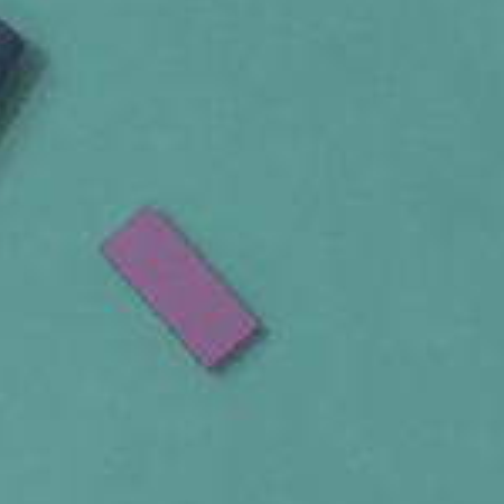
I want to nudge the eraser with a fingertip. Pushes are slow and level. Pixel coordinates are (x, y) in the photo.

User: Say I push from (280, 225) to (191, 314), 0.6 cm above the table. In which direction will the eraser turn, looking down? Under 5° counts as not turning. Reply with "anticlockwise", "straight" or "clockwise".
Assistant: clockwise
